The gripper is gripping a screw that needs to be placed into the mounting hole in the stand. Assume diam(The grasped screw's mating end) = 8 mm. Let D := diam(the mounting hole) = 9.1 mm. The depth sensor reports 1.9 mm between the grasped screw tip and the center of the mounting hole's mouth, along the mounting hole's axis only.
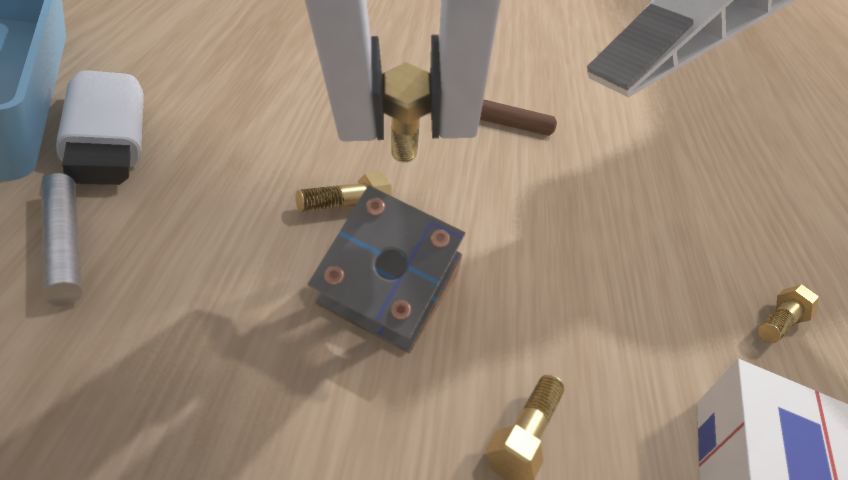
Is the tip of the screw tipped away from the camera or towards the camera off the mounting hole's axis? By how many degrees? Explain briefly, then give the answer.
If it were straight, the screw would be seen about 29° from end-on
It's seen about 32° from end-on
Its rear end leans 32 - 29 = 3° away from the camera, so its tip points towards the camera
So: 3 degrees towards
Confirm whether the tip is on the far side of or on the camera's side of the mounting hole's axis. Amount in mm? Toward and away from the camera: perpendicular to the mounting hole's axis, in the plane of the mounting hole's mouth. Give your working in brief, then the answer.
Tip at [404, 151], mounting hole at [390, 263]
Gap along the axis ≈ 1.9 mm
Pushed straight in, it lands at [404, 155]
Its miss has a component of 108.2 px away from the camera
Scale that way ≈ 3.16 px/mm
Offset = 108.2 / 3.16 = 34.2 mm
So: 34.2 mm to the far side
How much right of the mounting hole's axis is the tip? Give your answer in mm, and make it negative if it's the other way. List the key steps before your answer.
Tip at [404, 151], mounting hole at [390, 263]
Gap along the axis ≈ 1.9 mm
Pushed straight in, it lands at [404, 155]
Its miss has a component of 16.9 px right
Scale that way ≈ 3.44 px/mm
Offset = 16.9 / 3.44 = 4.9 mm
So: 4.9
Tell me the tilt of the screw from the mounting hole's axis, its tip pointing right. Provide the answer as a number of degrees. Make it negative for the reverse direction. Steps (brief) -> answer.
Tip at [404, 151]
30 mm back along its center line: [406, 89]
If it were straight, that would be at [403, 94]
The difference has a component of 3.3 px right
At about 3.93 px/mm, that's 3.3 / 3.93 = 0.8 mm
Its rear end leans asin(0.8 / 30) = 2° that way, so its tip points left
So: -2
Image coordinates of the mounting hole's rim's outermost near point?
[391, 279]
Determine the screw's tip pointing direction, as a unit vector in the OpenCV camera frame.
[-0.05, 0.40, 0.91]
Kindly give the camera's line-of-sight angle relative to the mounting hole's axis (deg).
19
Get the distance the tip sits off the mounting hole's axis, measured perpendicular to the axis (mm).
34.6
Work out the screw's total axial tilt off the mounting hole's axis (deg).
3
